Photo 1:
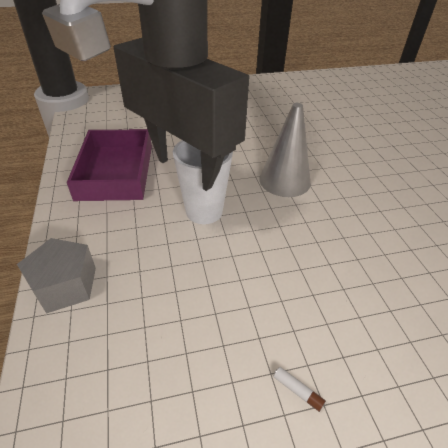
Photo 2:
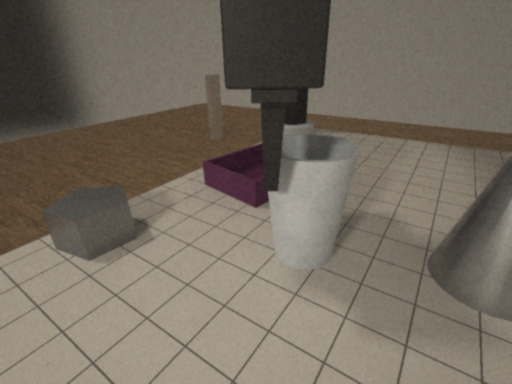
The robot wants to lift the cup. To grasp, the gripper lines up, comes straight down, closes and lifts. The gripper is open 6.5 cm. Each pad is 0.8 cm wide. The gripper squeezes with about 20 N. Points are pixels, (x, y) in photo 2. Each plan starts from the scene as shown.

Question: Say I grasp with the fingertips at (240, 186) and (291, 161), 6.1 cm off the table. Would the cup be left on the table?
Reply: Yes

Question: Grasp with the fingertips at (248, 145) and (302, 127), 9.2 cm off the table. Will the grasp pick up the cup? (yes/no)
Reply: no

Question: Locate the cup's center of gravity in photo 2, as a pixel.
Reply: (306, 204)
